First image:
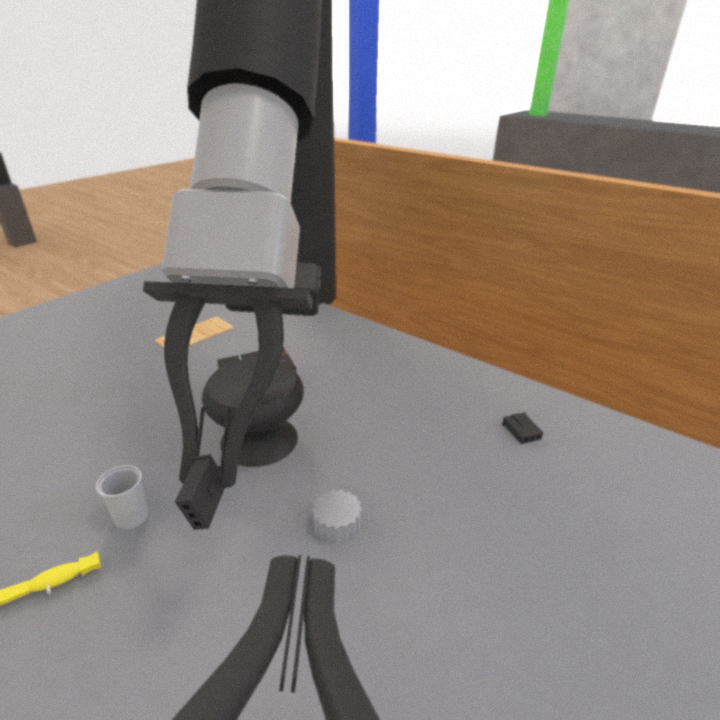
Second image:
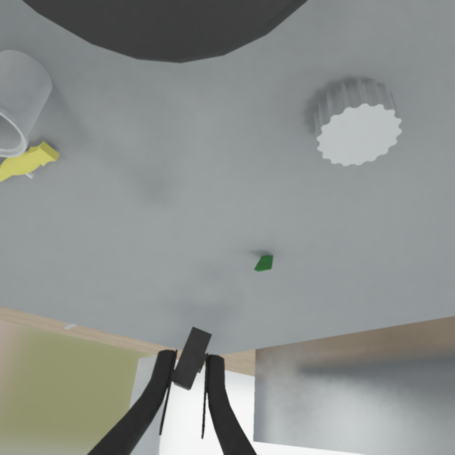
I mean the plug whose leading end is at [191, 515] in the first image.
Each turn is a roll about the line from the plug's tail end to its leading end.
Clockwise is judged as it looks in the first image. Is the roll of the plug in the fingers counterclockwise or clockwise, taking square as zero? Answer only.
counterclockwise
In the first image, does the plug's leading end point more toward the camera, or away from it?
toward
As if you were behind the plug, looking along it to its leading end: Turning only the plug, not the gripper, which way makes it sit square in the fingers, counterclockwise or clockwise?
counterclockwise
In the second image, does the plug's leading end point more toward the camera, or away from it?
away
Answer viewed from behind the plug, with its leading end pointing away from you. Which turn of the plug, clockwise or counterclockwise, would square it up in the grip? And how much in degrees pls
15° counterclockwise
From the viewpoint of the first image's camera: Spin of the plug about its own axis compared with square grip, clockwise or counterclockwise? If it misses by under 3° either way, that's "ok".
counterclockwise
